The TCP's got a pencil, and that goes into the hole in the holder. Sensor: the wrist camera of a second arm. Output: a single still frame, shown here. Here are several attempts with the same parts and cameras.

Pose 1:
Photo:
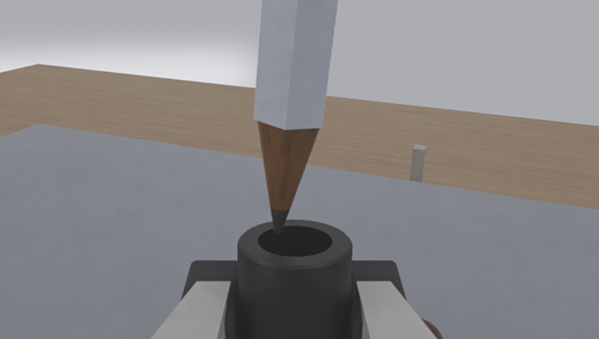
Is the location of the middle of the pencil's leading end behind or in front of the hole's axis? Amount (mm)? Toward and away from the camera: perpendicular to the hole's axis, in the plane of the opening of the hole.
In front, 0.8 mm
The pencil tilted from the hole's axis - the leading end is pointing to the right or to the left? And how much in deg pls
Left, 4.9°
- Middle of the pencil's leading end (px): [277, 232]
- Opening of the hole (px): [295, 240]

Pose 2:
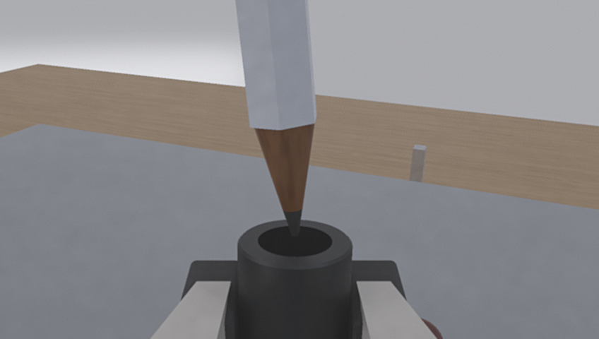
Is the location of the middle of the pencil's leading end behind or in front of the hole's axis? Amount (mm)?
Behind, 1.5 mm
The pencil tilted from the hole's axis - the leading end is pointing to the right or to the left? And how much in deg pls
Right, 5.9°
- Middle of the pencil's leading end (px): [295, 234]
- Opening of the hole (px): [295, 240]

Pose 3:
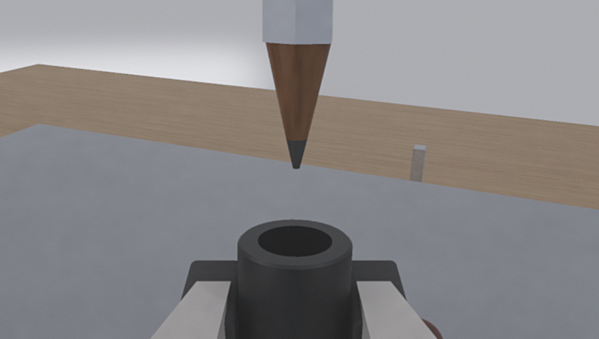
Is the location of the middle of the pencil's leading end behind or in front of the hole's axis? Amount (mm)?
0.0 mm
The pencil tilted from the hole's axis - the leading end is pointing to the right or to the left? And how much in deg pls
0.0°
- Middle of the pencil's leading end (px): [296, 168]
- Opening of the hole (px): [295, 240]

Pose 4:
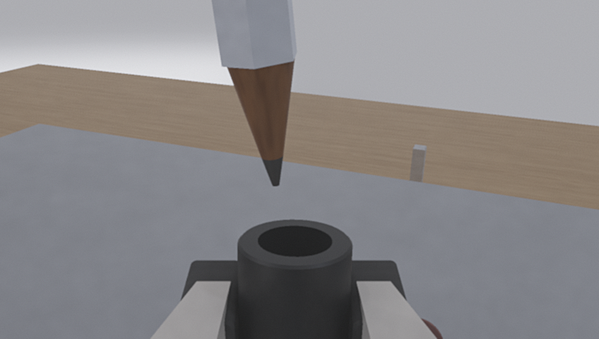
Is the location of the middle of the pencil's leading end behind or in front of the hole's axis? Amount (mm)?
In front, 2.5 mm
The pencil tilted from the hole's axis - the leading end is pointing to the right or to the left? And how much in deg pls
Right, 6.6°
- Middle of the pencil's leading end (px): [275, 184]
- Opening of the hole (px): [295, 240]

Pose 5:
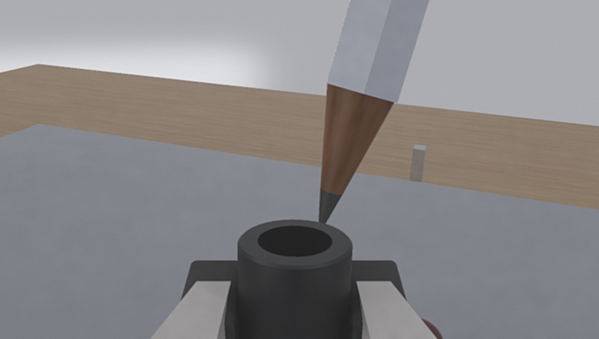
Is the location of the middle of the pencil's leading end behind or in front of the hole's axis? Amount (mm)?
In front, 7.7 mm
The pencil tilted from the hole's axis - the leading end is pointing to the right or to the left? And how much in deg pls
Left, 14.5°
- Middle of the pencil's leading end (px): [322, 222]
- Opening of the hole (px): [295, 240]

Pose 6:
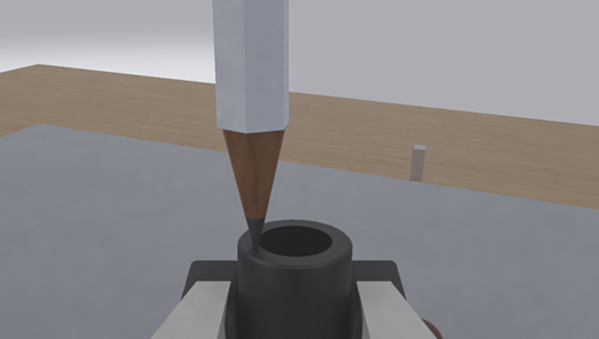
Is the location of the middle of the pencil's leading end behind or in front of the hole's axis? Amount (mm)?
In front, 1.4 mm
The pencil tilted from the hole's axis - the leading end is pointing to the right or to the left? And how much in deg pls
Right, 0.7°
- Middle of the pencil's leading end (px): [256, 243]
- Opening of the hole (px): [295, 240]

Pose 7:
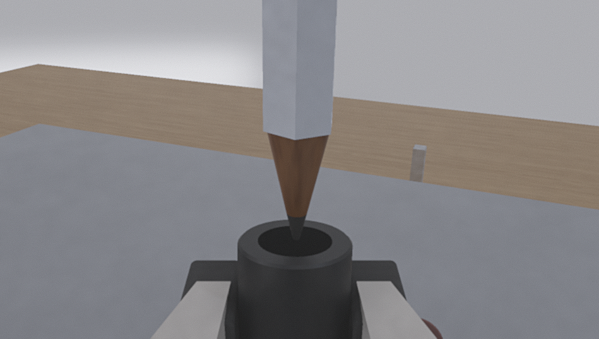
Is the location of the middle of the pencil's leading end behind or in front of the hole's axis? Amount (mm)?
Behind, 0.3 mm
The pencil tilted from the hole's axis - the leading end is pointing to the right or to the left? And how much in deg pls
Left, 0.1°
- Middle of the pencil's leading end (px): [296, 238]
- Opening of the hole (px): [295, 240]

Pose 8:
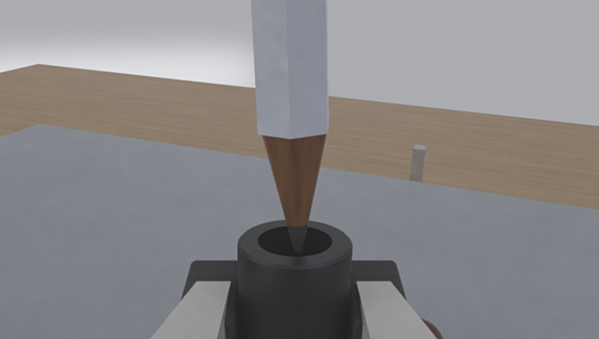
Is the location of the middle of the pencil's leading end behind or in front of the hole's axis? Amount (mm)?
In front, 4.1 mm
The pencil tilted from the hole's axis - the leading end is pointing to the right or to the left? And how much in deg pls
Right, 2.7°
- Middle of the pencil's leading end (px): [298, 251]
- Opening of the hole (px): [295, 240]
